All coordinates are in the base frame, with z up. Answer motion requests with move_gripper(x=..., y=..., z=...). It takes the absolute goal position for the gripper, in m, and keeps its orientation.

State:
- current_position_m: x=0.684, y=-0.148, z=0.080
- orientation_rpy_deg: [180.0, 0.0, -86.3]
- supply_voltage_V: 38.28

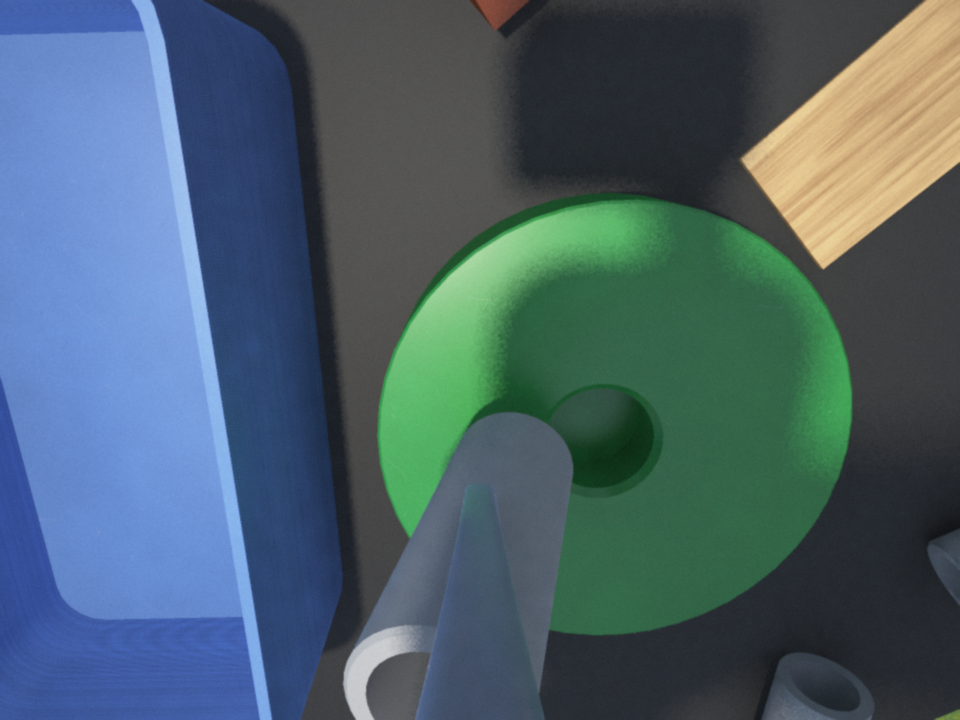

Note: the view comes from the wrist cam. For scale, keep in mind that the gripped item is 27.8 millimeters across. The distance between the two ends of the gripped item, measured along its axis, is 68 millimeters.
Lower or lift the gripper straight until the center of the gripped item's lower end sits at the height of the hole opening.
move_gripper(x=0.684, y=-0.148, z=0.067)
